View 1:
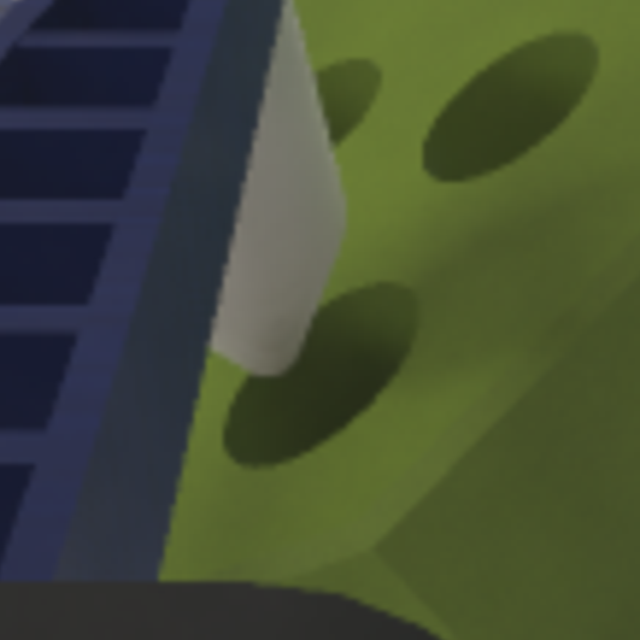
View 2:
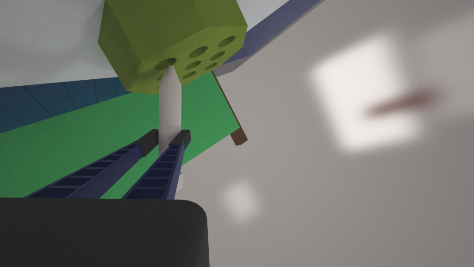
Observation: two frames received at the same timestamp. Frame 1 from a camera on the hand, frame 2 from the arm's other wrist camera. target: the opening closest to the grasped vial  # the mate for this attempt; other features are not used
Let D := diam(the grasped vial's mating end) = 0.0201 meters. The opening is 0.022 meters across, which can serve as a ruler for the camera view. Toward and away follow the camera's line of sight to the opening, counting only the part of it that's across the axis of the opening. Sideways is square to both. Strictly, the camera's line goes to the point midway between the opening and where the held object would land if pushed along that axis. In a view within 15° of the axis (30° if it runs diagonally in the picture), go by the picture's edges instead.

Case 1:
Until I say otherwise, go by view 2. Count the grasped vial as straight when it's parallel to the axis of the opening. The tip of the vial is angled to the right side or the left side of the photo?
It is angled to the right side.
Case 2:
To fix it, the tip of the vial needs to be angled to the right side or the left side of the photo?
It needs to be angled to the left side.
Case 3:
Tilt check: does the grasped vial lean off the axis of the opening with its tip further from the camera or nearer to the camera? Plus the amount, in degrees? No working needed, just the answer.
4° further
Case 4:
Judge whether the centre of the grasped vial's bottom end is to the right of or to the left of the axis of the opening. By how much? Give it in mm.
3.1 mm right
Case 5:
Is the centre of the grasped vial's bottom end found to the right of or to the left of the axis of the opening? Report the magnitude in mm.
3.1 mm right
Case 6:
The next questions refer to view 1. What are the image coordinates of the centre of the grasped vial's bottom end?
(271, 354)
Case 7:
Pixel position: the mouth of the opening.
(321, 372)
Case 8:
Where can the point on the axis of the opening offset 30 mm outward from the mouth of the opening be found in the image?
(124, 154)
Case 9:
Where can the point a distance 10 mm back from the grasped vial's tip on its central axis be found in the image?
(251, 288)
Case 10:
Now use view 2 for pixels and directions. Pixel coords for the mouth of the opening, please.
(165, 64)
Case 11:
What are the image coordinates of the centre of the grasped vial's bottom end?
(170, 66)
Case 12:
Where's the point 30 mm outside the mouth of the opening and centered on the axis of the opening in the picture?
(181, 92)
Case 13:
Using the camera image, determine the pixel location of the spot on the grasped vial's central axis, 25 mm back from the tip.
(170, 92)
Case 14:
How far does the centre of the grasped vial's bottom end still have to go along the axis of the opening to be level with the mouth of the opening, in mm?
3.9 mm
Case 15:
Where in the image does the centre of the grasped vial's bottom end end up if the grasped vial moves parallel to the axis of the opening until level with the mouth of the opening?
(168, 62)
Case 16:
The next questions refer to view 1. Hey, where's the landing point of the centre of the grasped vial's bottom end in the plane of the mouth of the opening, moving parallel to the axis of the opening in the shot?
(296, 380)
